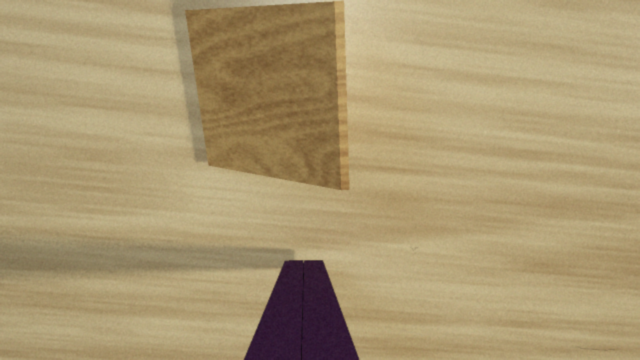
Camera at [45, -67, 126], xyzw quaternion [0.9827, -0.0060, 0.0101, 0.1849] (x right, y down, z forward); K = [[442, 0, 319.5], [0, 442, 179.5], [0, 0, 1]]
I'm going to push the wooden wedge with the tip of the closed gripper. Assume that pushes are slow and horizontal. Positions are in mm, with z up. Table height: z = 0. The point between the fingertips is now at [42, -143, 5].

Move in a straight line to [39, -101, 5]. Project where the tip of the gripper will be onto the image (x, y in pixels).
[291, 140]

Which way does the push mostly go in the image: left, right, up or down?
up

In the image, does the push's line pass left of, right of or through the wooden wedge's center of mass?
Through it

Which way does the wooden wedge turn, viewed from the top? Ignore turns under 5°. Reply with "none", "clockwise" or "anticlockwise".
none
